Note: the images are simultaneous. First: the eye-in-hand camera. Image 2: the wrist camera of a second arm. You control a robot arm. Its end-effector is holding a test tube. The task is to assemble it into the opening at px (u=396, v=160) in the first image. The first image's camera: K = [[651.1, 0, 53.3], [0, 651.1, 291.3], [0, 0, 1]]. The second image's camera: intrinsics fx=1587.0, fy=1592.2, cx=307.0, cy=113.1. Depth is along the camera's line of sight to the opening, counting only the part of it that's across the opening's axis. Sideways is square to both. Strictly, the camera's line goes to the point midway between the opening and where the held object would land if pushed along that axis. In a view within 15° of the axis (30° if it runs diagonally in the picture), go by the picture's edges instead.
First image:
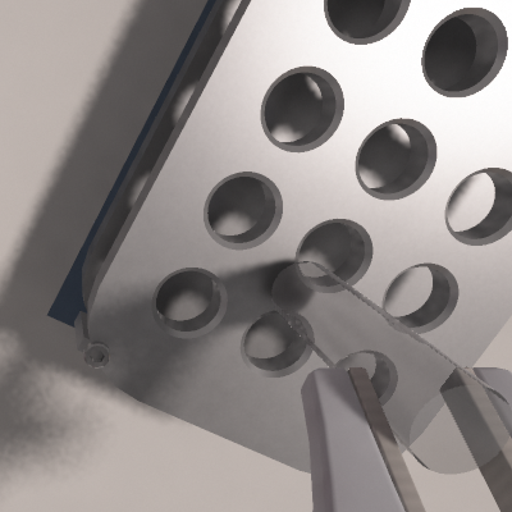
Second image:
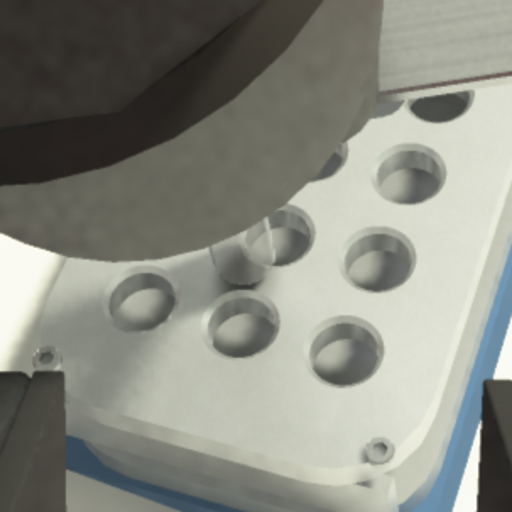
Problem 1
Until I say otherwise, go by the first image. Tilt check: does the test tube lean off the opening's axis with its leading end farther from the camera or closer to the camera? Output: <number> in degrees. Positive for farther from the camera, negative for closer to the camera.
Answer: 0

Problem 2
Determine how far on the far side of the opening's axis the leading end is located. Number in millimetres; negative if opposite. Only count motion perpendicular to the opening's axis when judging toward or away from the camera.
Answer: -3

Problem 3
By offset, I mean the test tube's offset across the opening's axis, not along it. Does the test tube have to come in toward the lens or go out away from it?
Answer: out
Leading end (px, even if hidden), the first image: [300, 289]
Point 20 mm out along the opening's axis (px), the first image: [468, 179]
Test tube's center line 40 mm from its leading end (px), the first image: [424, 398]
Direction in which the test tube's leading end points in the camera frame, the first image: [-0.01, -0.33, 0.94]
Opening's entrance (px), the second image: [311, 152]
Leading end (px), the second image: [244, 260]
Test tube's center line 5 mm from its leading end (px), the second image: [240, 244]
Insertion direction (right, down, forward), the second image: [0.11, 0.60, 0.79]
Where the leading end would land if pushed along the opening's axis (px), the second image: [246, 266]
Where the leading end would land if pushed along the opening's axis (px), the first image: [296, 285]

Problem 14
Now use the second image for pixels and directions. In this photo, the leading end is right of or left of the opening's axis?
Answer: Left
